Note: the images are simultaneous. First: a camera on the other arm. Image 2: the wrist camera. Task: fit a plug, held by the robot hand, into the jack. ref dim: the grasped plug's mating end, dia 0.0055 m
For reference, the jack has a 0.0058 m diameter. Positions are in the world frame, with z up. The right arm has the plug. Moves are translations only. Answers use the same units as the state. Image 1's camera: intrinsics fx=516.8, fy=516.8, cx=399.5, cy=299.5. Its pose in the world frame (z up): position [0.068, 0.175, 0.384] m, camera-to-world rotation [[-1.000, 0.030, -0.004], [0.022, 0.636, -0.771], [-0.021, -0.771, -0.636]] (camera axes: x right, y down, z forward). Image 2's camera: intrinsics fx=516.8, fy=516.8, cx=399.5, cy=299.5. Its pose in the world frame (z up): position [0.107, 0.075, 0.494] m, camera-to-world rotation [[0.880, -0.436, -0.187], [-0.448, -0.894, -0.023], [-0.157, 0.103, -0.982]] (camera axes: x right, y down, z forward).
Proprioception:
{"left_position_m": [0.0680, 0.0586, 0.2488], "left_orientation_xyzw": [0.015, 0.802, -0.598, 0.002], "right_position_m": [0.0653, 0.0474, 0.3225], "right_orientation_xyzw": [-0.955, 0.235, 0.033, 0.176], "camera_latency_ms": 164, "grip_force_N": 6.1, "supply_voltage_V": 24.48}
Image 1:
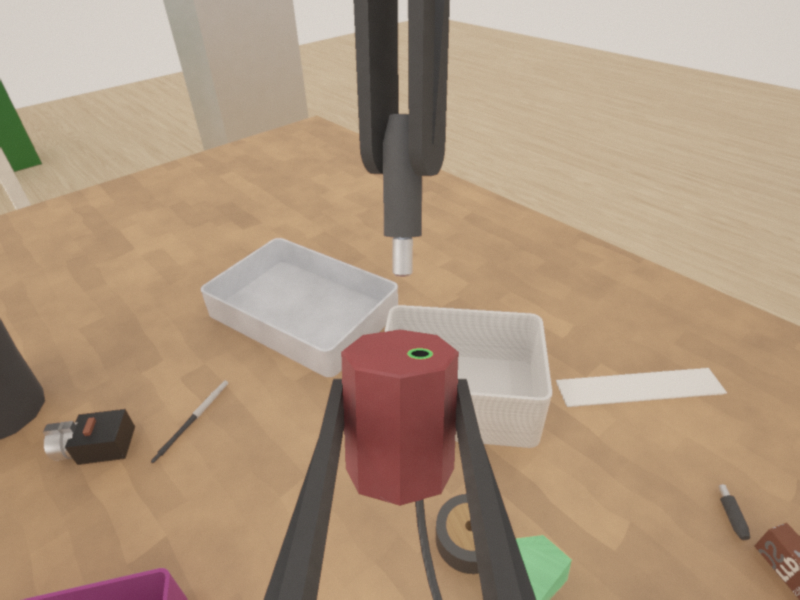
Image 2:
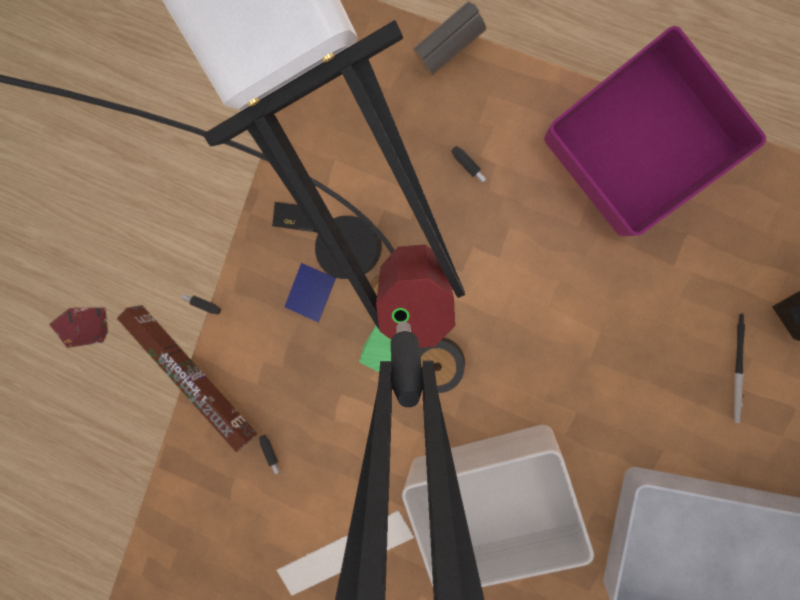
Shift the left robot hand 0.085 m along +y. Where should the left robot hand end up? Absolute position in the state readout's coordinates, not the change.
[0.0680, 0.1436, 0.2488]
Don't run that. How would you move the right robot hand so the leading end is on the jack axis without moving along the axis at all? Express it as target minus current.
[-0.0056, -0.0071, -0.0030]
